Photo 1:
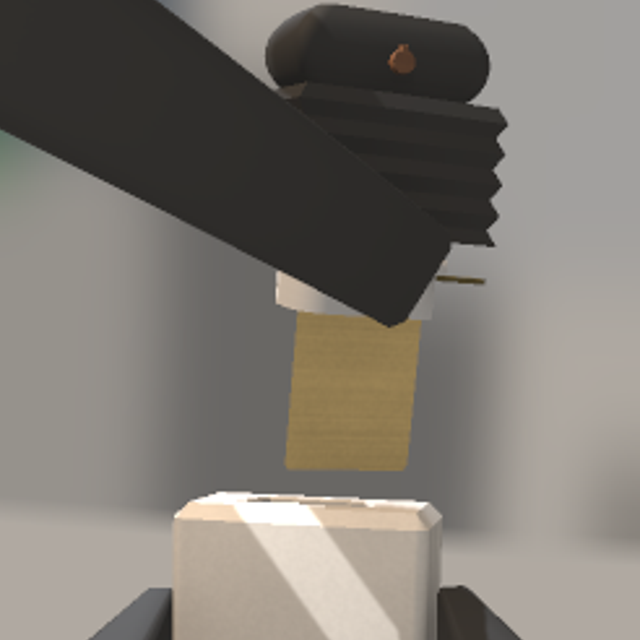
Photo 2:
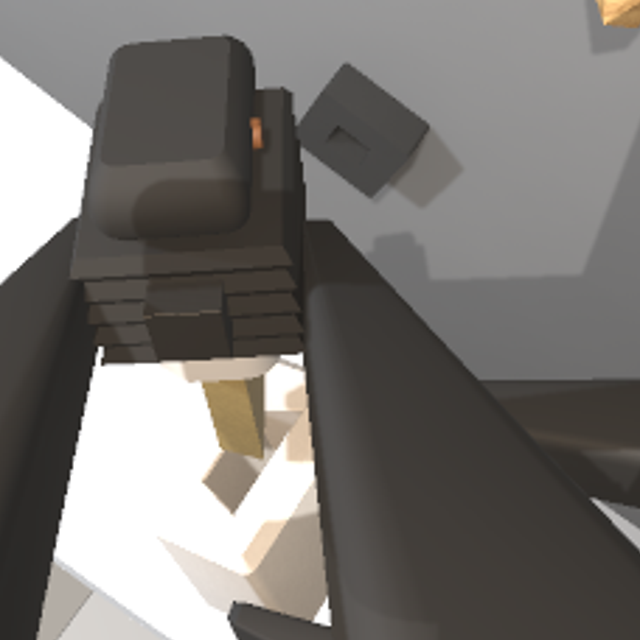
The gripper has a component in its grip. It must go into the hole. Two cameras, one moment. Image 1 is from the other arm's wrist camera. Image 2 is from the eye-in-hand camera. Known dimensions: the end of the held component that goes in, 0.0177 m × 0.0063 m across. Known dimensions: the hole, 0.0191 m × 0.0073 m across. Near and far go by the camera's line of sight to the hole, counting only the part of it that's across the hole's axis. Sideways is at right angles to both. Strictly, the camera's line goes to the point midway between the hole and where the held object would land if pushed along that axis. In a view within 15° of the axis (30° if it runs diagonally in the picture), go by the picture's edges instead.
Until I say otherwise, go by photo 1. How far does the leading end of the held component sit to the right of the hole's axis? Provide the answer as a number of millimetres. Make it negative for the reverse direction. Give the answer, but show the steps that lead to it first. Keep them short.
Tip at x=338, y=465, hole at x=311, y=501
Gap along the axis ≈ 5.1 mm
Pushed straight in, it lands at x=337, y=501
Its miss has a component of 26.3 px to the right
Scale that way ≈ 7.26 px/mm
Offset = 26.3 / 7.26 = 3.6 mm
So: +3.6
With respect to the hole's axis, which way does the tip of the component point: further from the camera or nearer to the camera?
further
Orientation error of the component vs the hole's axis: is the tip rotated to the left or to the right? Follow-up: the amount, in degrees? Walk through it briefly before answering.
Tip at x=338, y=465
50 mm back along its center line: x=372, y=99
If it were straight, that would be at x=349, y=105
The difference has a component of 21.8 px to the right
At about 7.34 px/mm, that's 21.8 / 7.34 = 3.0 mm
Its back end leans asin(3.0 / 50) = 3° that way, so its tip points to the left
So: 3 degrees left
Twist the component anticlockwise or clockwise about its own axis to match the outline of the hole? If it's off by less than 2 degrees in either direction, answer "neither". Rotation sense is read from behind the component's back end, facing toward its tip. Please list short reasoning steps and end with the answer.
Across its tip, its midline runs from x=282, y=464 to x=392, y=465
Matched to the hole, that would run from x=281, y=457 to x=396, y=472
So it's rolled about 32° anticlockwise
So: clockwise
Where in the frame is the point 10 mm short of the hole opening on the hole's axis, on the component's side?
x=313, y=428
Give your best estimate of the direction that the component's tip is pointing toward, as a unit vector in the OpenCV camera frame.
[-0.09, 0.98, 0.18]
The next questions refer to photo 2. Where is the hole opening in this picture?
x=248, y=452
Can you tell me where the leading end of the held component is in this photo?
x=243, y=413
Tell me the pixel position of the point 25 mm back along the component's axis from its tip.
x=216, y=304
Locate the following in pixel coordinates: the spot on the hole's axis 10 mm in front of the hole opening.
x=227, y=415
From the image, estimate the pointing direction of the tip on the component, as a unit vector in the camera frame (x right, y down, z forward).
[0.10, 0.76, 0.64]
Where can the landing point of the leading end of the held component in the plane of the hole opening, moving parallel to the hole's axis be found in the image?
x=253, y=431
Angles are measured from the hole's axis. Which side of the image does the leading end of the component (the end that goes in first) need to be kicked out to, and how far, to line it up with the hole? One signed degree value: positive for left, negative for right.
-8°
